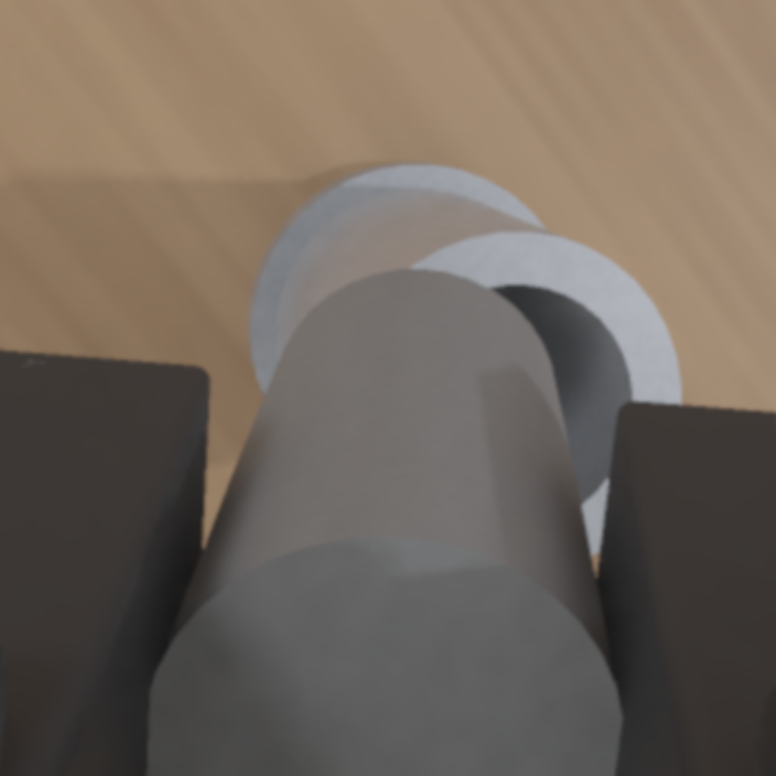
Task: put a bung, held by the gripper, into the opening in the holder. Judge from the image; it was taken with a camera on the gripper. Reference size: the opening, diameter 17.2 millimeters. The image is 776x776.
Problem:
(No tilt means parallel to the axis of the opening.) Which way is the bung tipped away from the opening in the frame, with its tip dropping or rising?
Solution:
rising
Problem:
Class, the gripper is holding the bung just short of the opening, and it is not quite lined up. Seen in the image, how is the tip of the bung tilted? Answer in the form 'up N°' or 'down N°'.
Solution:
up 12°
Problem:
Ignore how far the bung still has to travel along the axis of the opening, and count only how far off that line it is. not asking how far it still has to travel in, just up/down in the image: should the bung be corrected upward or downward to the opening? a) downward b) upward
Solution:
a
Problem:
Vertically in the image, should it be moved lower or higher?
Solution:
Lower
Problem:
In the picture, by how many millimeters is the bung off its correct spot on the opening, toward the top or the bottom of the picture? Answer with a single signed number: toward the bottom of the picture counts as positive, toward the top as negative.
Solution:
-5.2 mm
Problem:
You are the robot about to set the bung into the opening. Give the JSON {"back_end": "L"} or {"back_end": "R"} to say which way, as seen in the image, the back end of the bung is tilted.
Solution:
{"back_end": "L"}
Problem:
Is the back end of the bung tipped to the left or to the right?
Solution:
left
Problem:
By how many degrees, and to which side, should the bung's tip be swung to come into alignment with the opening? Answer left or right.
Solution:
13 degrees, left
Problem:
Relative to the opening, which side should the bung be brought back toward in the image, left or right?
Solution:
Right
